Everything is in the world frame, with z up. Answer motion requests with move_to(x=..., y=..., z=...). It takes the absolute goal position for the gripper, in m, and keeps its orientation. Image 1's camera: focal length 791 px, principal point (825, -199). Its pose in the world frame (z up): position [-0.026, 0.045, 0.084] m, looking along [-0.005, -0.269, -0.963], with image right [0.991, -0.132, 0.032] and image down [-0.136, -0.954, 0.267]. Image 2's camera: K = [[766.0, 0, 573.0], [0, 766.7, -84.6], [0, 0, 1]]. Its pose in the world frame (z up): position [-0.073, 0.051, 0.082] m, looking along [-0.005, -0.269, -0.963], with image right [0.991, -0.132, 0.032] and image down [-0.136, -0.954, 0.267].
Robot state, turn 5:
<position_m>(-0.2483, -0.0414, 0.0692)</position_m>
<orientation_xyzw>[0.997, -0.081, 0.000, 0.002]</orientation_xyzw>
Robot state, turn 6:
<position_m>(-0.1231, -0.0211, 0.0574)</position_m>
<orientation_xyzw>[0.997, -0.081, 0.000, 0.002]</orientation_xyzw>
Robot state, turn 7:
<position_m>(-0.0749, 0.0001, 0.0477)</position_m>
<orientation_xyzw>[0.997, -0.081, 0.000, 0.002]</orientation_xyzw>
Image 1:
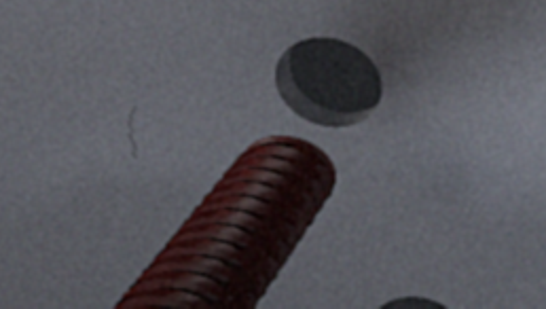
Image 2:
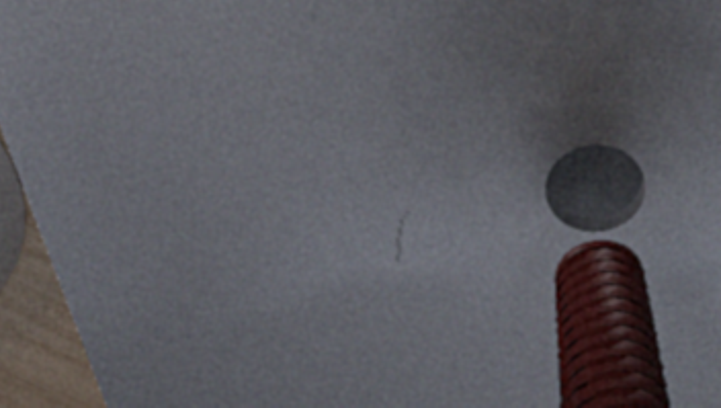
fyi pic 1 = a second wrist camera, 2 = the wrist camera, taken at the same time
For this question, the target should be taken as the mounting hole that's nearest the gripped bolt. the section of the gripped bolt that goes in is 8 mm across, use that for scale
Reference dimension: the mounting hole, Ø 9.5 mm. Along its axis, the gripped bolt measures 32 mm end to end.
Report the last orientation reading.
[0.997, -0.081, 0.000, 0.002]

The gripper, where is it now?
(-0.0749, 0.0001, 0.0477)

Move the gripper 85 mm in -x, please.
move_to(x=-0.1599, y=0.0001, z=0.0477)

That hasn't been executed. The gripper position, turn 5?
(-0.2483, -0.0414, 0.0692)

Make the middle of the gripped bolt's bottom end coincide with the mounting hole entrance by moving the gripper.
move_to(x=-0.0743, y=0.0038, z=0.0410)
